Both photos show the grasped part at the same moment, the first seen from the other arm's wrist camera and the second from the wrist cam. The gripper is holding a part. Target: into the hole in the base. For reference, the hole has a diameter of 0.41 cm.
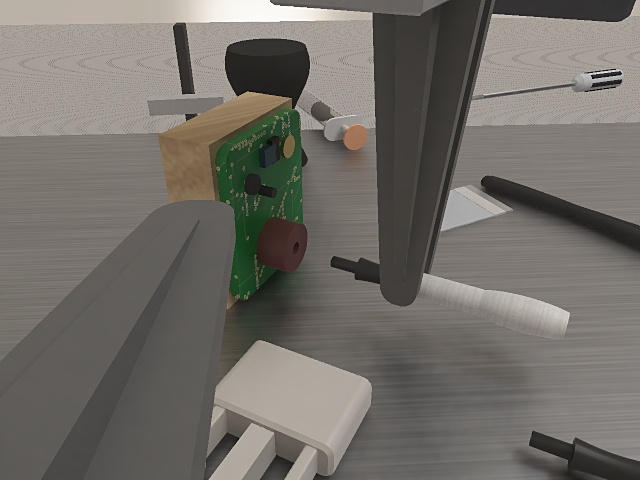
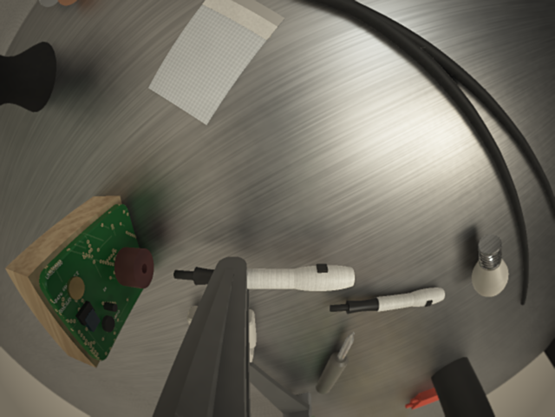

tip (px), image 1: (332,261)
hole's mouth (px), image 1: (295,248)
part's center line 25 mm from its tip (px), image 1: (409,282)
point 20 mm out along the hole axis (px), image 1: (352,263)
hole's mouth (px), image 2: (144,268)
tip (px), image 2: (175,274)
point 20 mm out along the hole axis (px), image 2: (188,272)
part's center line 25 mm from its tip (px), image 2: (237,278)
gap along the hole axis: 1.4 cm
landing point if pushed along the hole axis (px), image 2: (145,271)
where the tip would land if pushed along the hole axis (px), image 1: (293,250)
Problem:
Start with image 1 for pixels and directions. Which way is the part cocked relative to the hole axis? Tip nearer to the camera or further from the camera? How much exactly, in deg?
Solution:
0°
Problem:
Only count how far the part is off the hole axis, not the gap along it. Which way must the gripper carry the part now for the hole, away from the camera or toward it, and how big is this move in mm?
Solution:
Away from the camera, 1 mm.
